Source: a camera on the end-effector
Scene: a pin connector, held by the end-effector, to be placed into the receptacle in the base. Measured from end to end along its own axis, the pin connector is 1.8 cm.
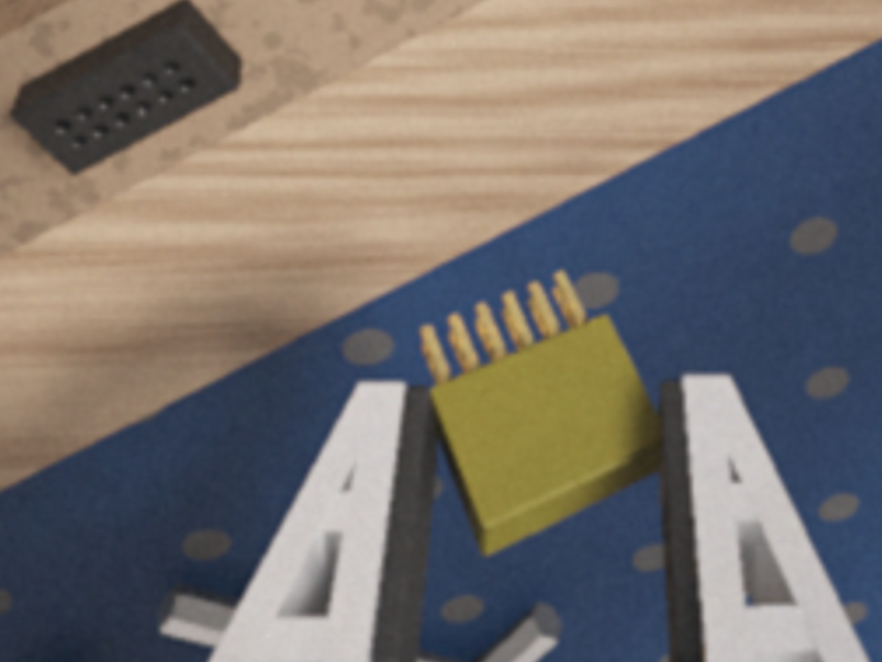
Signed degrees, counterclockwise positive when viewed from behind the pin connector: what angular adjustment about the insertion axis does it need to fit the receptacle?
+26.9
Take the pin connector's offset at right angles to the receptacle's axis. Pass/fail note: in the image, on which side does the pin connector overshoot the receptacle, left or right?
Right
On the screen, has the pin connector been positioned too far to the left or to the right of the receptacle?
It has been positioned too far to the right.
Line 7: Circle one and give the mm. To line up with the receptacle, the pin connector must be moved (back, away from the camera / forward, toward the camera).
Forward, toward the camera, 2.1 mm
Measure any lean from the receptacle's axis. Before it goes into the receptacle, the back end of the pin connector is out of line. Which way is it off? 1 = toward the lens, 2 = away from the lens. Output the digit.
2
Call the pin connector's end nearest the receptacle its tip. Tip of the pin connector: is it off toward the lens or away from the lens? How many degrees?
Toward the lens, 11.5°
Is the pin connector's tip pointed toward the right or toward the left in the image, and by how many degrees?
Toward the left, 18.3°
